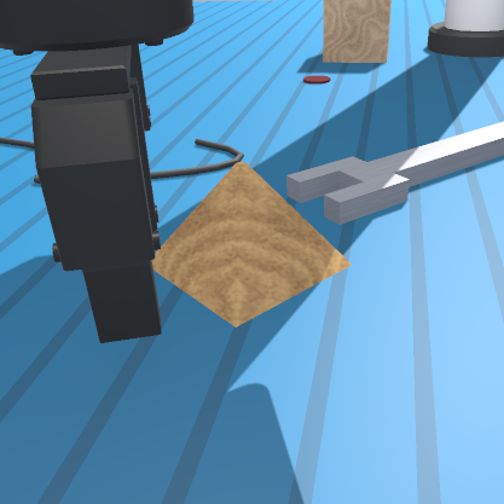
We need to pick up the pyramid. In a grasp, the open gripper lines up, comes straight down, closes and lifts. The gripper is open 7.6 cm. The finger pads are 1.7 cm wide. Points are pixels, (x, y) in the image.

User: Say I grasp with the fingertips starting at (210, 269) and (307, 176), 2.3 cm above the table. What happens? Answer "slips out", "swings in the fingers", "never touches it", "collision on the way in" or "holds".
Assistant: slips out
